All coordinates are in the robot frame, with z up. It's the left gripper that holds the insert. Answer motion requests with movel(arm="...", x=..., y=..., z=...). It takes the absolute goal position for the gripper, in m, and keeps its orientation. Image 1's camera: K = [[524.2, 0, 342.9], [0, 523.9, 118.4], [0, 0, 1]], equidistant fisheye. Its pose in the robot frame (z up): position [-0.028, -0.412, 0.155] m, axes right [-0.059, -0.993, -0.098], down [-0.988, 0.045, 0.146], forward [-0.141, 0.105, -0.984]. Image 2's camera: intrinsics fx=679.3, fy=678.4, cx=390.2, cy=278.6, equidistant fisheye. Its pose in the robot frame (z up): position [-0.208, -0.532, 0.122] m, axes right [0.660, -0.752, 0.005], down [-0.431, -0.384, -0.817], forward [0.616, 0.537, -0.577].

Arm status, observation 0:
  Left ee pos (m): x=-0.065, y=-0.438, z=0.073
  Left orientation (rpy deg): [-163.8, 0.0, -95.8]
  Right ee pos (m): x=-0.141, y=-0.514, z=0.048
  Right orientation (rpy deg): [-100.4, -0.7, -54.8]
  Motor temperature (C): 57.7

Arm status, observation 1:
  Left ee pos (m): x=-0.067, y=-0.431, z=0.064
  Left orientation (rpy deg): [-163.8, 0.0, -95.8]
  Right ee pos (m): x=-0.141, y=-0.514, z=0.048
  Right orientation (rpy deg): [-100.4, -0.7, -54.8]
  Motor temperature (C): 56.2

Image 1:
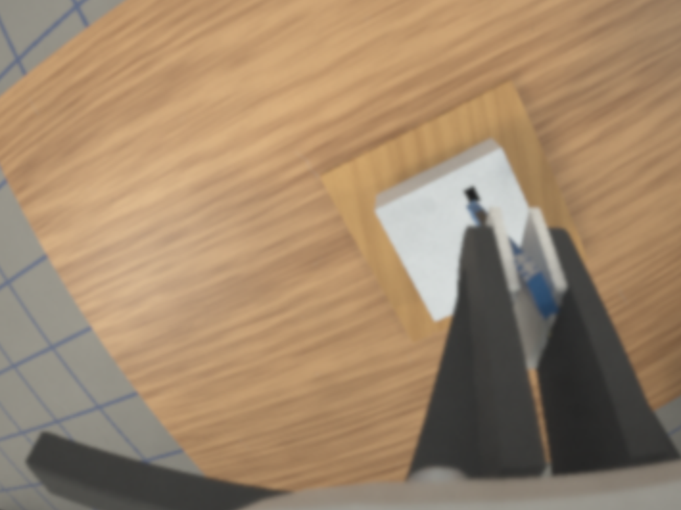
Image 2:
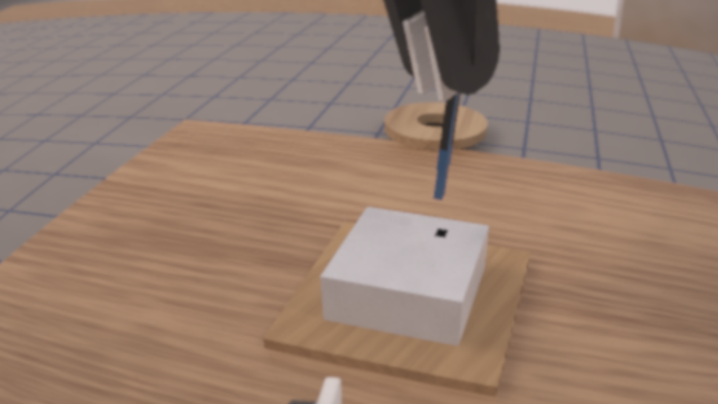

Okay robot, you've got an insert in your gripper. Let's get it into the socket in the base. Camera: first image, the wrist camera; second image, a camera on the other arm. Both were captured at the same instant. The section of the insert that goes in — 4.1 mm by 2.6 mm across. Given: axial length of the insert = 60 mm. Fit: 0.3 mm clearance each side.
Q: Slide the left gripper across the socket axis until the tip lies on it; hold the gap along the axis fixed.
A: movel(arm="left", x=-0.067, y=-0.432, z=0.064)
